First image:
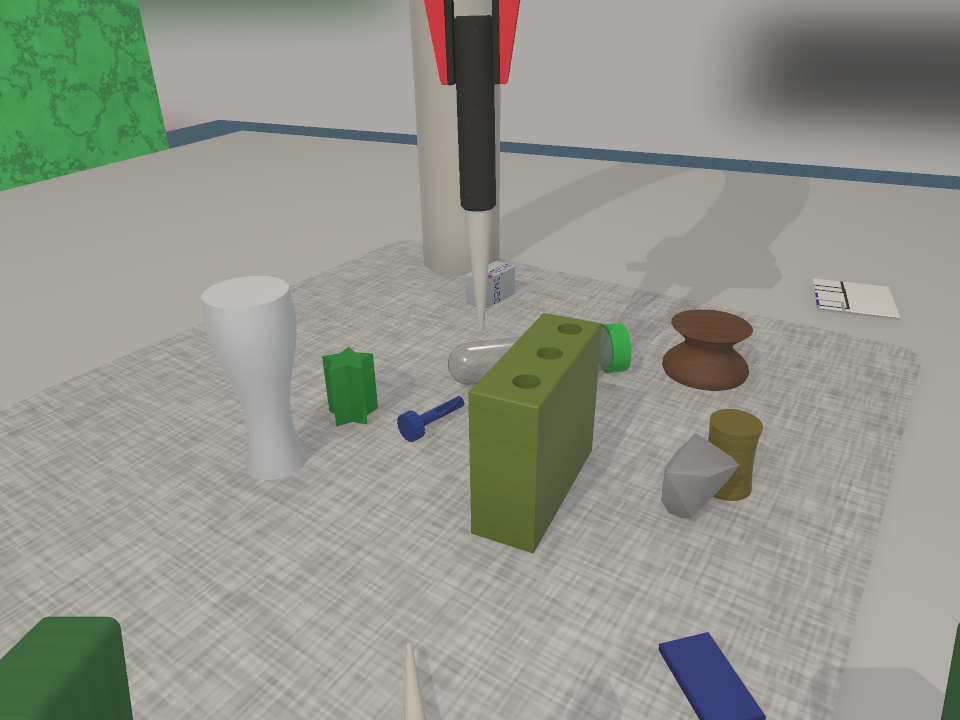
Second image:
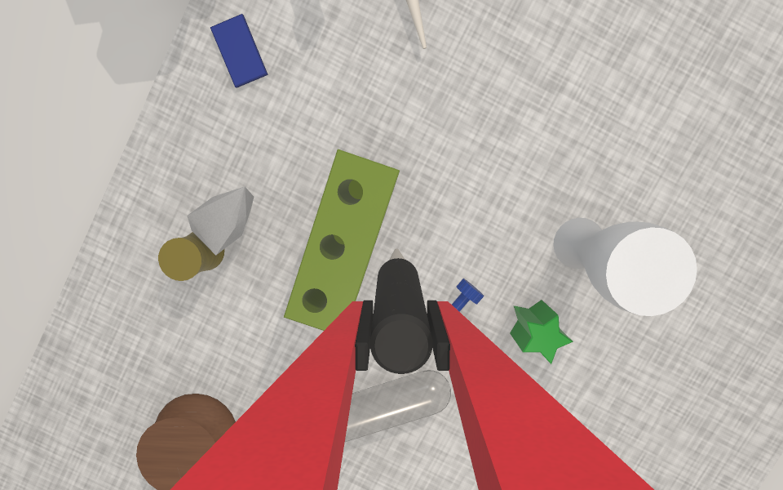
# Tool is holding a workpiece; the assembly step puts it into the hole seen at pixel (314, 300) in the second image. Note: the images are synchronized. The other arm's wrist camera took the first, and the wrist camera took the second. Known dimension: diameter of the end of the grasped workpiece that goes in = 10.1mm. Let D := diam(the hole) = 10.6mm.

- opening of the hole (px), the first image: (570, 329)
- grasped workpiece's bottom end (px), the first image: (481, 330)
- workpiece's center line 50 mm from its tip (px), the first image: (478, 202)
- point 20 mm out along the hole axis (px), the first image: (572, 284)
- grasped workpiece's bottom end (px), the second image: (396, 251)
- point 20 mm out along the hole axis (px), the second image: (306, 312)
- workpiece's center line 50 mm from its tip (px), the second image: (398, 279)
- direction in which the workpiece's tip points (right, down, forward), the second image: [0.00, -0.16, 0.99]
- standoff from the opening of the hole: 8.7 mm
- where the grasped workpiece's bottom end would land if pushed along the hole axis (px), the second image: (396, 248)
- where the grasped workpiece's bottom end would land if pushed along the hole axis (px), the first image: (481, 349)
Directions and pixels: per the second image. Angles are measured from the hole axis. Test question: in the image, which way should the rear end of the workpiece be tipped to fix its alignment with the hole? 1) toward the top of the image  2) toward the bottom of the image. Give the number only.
1
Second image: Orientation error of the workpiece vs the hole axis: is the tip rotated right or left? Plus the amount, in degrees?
left, 1.0 deg
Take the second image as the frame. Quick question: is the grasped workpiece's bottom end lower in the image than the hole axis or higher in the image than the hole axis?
higher
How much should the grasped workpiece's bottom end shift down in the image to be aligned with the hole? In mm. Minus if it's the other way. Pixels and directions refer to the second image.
22.5
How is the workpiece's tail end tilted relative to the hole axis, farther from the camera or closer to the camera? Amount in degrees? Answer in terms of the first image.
farther, 1.9 deg
